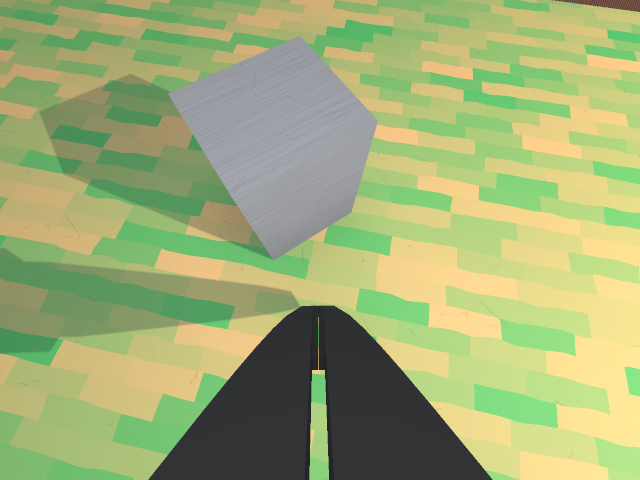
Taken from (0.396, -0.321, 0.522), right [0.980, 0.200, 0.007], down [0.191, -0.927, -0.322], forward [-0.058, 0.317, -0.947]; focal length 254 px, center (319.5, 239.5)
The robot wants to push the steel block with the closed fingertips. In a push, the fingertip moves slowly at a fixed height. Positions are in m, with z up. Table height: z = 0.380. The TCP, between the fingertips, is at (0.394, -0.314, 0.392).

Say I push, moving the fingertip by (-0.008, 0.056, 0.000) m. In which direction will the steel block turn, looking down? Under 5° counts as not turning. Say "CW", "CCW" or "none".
CCW

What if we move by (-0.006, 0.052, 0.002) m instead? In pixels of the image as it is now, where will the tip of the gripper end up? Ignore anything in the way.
(325, 212)

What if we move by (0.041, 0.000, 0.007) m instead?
(405, 328)

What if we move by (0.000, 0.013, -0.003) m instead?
(322, 286)

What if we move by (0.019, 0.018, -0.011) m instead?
(358, 286)

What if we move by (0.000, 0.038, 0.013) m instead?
(333, 230)
